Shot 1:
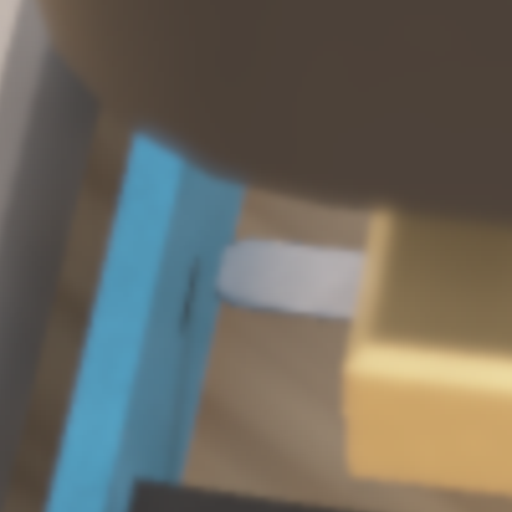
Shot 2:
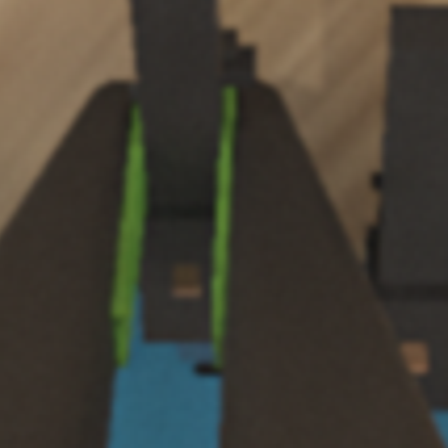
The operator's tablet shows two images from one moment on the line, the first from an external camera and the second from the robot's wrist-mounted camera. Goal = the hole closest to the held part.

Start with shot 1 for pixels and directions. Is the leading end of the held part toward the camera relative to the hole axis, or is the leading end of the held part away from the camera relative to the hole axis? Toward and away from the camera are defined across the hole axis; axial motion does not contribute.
Away
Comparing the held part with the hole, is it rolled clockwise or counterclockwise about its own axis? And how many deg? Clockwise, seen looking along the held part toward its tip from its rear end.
0°
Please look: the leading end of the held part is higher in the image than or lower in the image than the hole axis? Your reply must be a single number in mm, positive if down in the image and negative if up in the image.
-1.3
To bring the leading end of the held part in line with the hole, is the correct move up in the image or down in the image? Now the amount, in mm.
Down, 1.3 mm
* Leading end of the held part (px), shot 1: (221, 271)
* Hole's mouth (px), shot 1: (189, 296)
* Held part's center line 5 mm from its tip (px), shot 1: (326, 283)
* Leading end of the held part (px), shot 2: (198, 358)
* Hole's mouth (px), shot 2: (218, 369)
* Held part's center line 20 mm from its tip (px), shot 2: (188, 212)
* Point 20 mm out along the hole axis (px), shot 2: (212, 224)
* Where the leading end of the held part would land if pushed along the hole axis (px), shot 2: (198, 366)
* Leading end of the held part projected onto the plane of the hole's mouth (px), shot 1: (196, 267)
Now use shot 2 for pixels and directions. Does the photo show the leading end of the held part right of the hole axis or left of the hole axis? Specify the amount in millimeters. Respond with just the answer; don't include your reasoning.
Left, 1.7 mm
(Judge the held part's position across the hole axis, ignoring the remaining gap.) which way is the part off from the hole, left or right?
left
